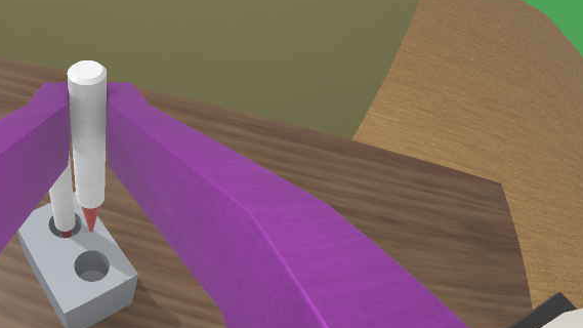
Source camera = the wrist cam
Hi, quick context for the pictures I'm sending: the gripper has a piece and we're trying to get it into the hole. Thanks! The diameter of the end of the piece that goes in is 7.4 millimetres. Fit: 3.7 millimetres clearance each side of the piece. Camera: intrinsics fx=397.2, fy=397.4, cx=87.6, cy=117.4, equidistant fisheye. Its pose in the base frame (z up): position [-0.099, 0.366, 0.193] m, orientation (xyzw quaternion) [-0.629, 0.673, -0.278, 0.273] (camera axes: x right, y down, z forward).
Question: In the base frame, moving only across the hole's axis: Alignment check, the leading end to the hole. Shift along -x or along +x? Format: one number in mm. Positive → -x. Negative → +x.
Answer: +3
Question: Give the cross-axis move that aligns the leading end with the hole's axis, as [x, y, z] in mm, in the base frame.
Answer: [-3.2, 0.3, 0.0]
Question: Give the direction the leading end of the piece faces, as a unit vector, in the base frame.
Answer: [0.00, 0.00, -1.00]
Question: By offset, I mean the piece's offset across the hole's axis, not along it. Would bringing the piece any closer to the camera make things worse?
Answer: No
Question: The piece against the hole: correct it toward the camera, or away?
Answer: toward the camera
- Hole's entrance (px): x=91, y=265
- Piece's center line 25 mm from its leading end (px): x=90, y=192
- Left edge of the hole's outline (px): x=74, y=266
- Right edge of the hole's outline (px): x=109, y=265
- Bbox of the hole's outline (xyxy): [74, 250, 109, 281]
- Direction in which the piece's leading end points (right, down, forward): [0.02, 0.72, 0.70]
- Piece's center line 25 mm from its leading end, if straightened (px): x=90, y=192
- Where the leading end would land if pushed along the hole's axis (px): x=92, y=259
